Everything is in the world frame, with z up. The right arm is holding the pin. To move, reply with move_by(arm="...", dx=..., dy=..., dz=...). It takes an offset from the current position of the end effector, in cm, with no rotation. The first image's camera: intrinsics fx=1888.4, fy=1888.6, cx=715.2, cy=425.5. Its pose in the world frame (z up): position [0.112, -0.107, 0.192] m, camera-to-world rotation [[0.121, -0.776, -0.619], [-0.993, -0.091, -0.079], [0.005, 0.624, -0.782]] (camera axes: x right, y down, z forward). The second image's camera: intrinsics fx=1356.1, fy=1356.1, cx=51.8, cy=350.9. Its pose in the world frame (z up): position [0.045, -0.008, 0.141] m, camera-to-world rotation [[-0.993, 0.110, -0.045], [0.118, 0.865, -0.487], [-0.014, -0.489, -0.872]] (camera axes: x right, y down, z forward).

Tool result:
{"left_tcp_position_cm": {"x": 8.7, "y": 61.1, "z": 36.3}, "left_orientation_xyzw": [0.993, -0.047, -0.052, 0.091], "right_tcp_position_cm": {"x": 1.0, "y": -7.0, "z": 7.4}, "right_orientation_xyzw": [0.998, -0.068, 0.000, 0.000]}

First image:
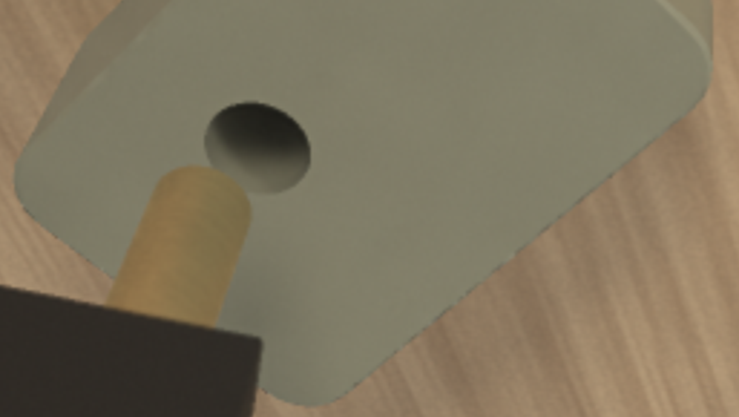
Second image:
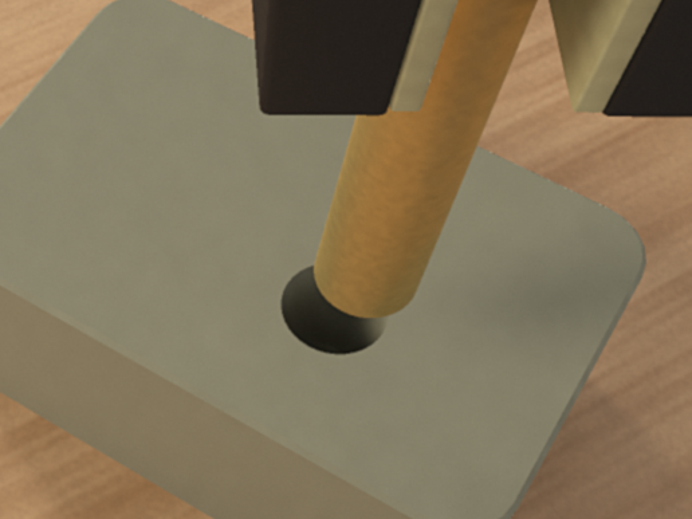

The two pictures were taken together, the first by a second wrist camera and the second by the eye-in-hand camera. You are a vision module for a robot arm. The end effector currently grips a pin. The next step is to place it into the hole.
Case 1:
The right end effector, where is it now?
{"x": 1.0, "y": -7.0, "z": 7.4}
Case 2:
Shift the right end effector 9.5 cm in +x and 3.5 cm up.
move_by(arm="right", dx=9.5, dy=0.0, dz=3.5)
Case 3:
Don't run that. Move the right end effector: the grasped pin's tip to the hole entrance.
move_by(arm="right", dx=0.0, dy=-0.3, dz=-1.1)
